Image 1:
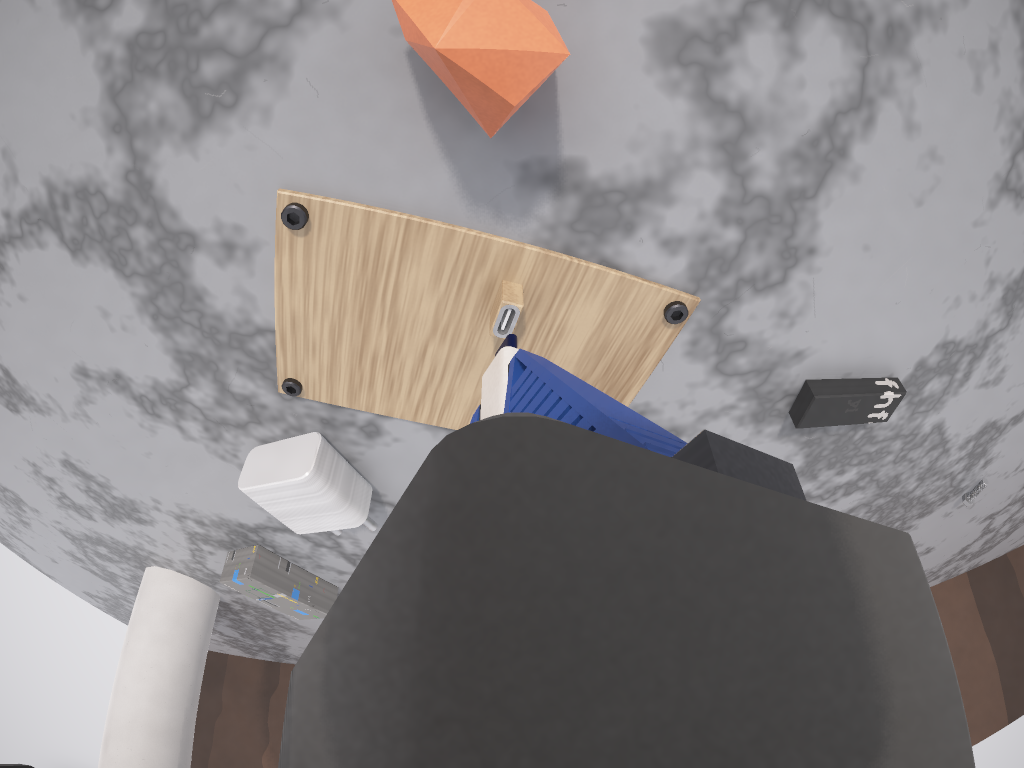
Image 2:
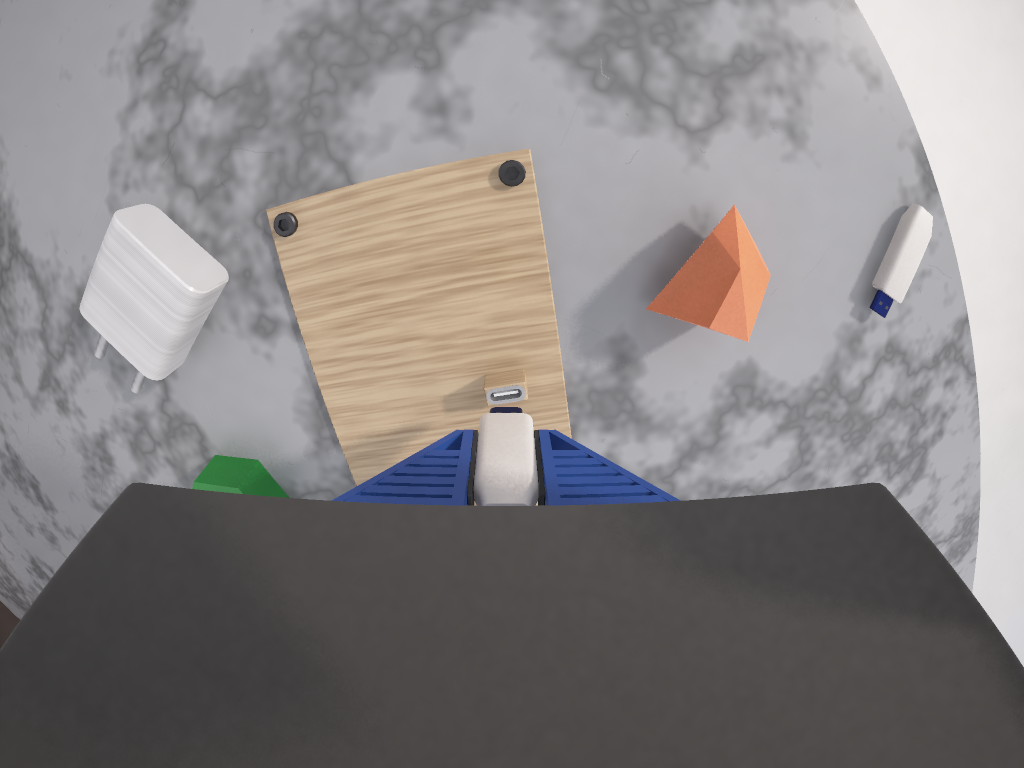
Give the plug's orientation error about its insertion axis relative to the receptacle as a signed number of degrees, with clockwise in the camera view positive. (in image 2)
10°
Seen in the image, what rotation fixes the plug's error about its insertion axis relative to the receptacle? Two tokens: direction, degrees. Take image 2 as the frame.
anticlockwise 10
